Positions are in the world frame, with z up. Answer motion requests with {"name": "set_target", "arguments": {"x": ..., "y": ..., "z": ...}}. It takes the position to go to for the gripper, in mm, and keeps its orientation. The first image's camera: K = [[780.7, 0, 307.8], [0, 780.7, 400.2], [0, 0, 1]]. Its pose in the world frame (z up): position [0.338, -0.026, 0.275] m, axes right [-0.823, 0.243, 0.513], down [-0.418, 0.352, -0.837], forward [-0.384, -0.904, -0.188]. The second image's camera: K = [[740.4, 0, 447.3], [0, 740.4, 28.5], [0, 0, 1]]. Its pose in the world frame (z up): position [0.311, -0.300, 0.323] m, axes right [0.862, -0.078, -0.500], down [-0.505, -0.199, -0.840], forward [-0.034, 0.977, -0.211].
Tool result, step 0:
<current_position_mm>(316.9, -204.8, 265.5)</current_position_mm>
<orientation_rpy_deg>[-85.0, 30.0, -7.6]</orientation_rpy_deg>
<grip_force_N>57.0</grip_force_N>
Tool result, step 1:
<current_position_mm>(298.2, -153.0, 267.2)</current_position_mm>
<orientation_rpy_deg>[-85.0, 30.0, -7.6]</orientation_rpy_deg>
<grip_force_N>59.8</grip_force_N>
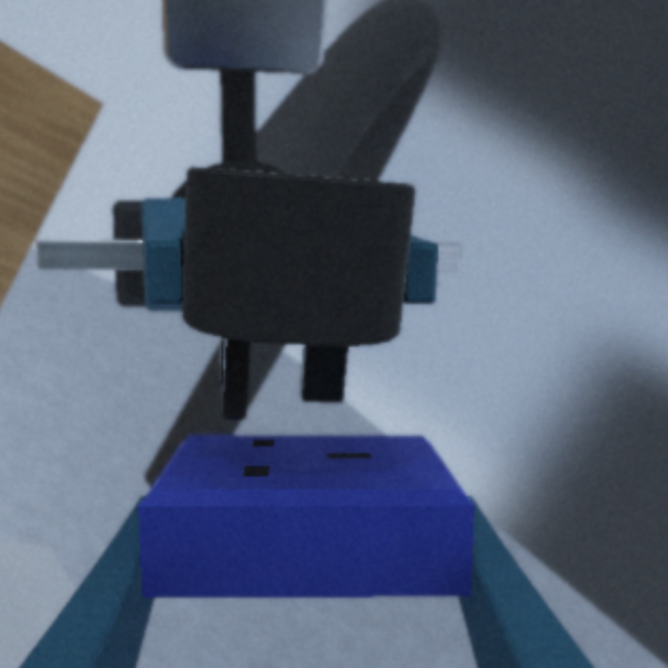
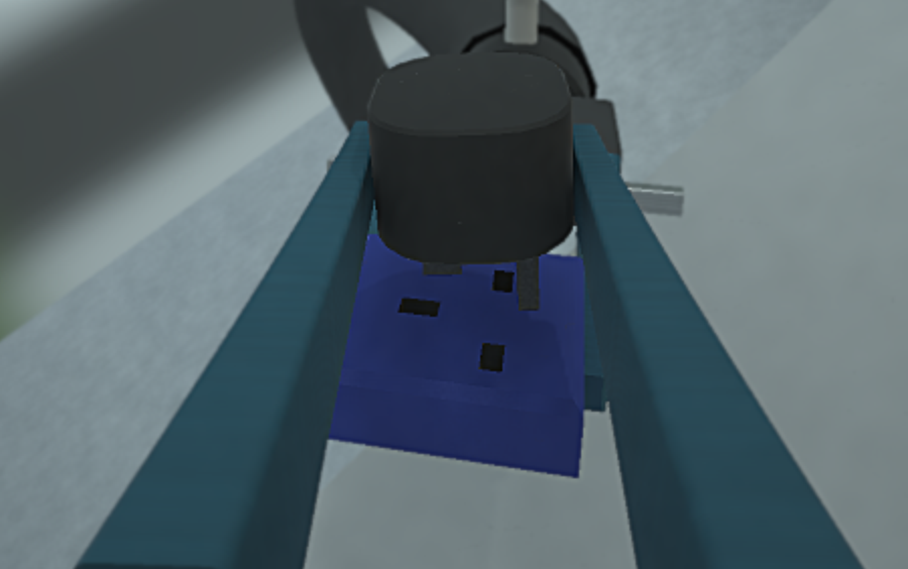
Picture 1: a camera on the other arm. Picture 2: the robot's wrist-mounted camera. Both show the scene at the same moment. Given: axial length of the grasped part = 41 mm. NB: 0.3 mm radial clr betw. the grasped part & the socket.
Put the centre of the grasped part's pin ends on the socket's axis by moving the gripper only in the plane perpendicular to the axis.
{"name": "set_target", "arguments": {"x": 293.7, "y": -152.4, "z": 269.8}}

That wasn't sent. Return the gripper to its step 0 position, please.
{"name": "set_target", "arguments": {"x": 316.9, "y": -204.8, "z": 265.5}}
